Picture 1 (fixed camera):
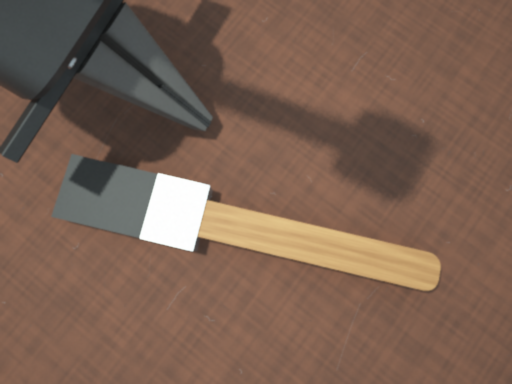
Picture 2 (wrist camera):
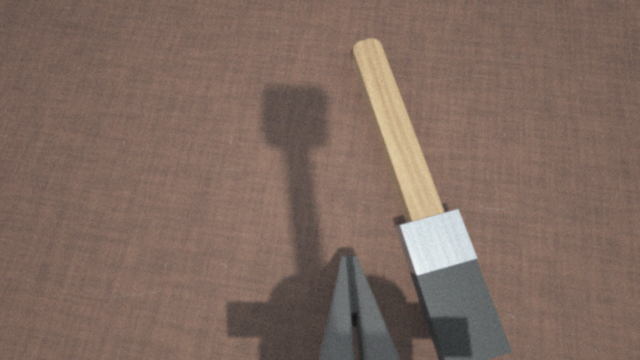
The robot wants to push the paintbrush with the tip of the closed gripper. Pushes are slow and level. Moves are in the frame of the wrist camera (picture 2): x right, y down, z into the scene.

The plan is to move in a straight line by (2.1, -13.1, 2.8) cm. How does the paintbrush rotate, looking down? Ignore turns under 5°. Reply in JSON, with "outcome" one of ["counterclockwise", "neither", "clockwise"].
{"outcome": "clockwise"}

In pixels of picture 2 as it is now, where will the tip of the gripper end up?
(375, 48)

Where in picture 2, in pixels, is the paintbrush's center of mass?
(419, 201)
